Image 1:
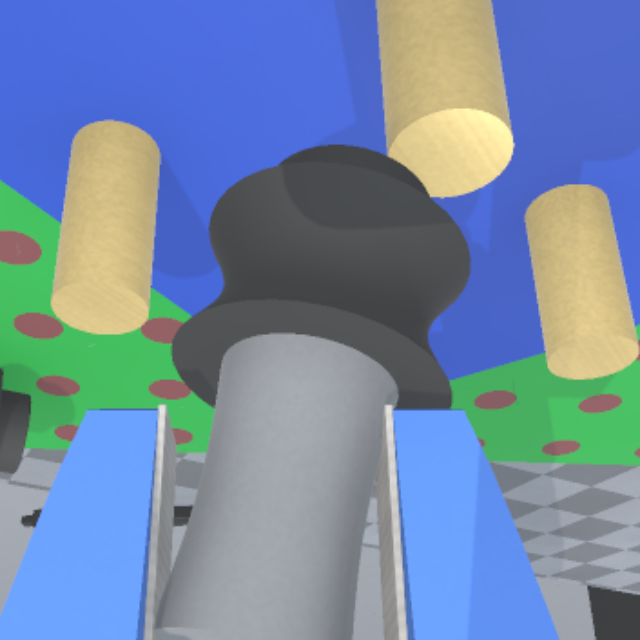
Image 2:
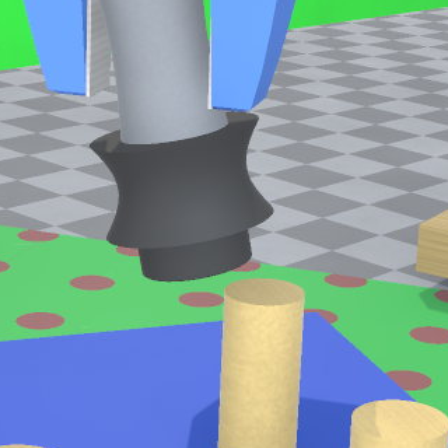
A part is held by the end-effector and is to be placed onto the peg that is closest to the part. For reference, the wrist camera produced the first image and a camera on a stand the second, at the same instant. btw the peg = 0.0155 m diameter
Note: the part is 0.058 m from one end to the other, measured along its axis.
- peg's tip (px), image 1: (449, 155)
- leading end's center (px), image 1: (348, 205)
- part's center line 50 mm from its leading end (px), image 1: (264, 582)
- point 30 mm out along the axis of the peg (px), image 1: (473, 363)
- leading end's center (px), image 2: (197, 264)
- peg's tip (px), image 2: (264, 291)
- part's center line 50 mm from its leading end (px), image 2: (153, 6)
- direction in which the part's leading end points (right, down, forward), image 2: [0.15, 0.97, 0.21]
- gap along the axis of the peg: 5.0 mm
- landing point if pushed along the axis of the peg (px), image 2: (196, 289)
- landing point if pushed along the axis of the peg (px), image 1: (347, 175)

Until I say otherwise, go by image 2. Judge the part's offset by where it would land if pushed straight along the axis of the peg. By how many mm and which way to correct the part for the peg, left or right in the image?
13.1 mm right

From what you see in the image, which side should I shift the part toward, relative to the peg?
The right

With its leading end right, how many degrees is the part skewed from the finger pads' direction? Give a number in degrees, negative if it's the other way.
+12

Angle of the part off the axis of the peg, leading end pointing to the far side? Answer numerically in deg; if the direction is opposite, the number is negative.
-3

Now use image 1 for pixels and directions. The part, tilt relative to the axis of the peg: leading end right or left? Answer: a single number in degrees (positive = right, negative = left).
+12

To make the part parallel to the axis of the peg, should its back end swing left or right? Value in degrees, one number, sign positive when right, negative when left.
+12

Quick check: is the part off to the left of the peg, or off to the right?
It's off to the left.

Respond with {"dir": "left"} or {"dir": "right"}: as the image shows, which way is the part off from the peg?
{"dir": "left"}
